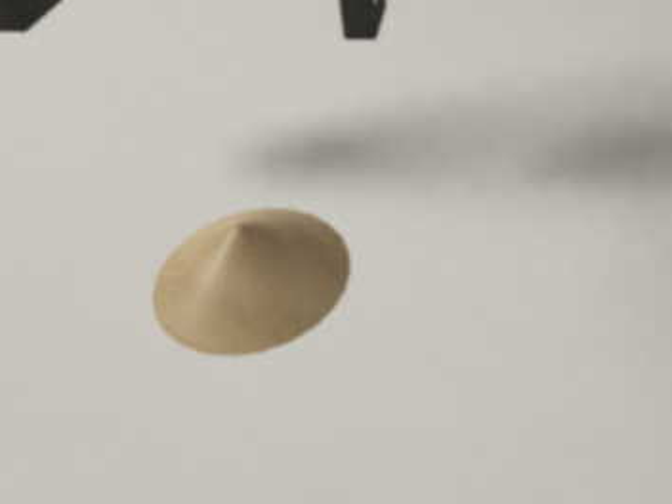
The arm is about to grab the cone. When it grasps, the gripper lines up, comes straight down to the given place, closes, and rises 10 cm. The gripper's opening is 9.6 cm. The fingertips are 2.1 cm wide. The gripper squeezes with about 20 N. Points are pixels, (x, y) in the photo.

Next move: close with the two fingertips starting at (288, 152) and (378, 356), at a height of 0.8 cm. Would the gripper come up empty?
Yes
